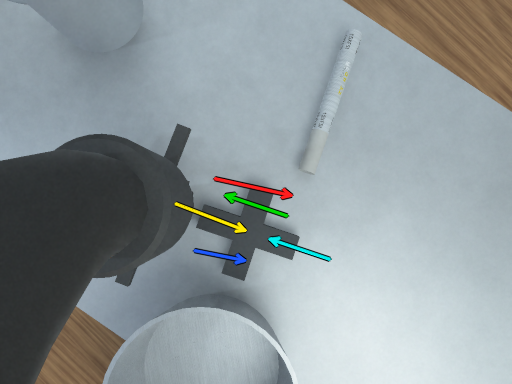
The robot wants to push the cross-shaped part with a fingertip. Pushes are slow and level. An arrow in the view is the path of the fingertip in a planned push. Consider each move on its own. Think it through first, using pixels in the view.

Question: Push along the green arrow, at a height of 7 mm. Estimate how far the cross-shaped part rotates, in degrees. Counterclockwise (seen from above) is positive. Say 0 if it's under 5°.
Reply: Center of mass: (248, 231)
Path: (286, 215) to (226, 195)
Looking along the push, its line passes 26 mm right of the center of mass.
Pushing on the right turns it counterclockwise.
Answer: 44

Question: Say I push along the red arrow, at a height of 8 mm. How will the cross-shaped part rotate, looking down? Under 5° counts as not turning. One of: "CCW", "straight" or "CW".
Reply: Center of mass: (248, 231)
Path: (215, 178) to (290, 195)
Looking along the push, its line passes 42 mm left of the center of mass.
Pushing on the left turns it clockwise.
Answer: CW
